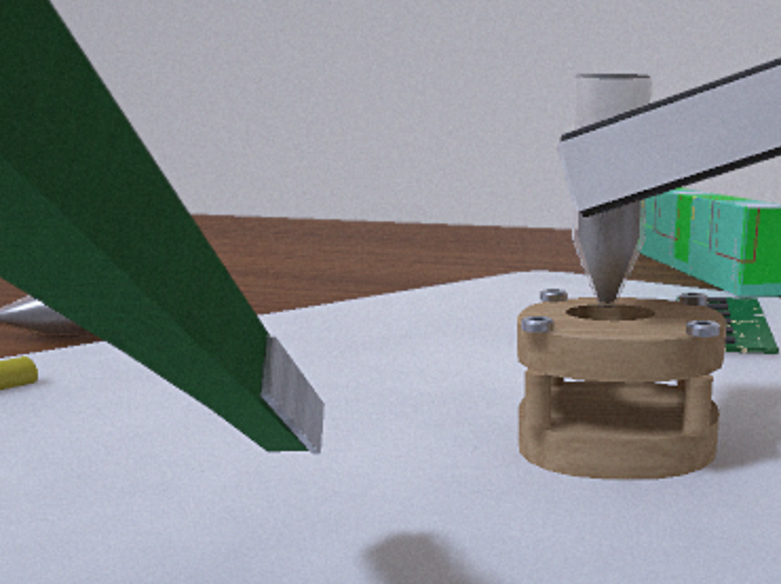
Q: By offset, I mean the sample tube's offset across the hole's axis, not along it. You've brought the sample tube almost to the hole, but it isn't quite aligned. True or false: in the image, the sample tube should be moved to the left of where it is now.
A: False
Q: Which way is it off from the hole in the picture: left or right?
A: Left
